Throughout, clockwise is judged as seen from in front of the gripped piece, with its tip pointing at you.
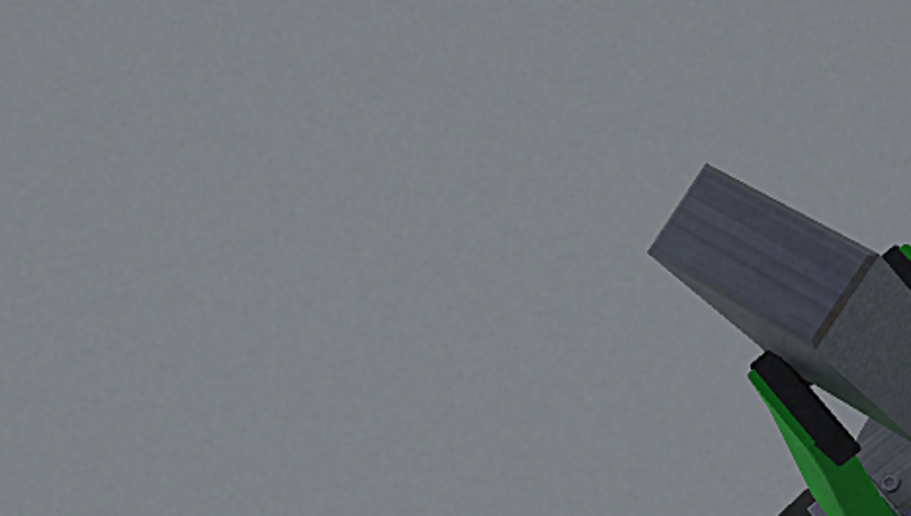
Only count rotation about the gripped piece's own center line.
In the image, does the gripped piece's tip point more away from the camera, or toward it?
toward
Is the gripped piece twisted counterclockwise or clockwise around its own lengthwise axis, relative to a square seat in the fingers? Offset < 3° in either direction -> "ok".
counterclockwise
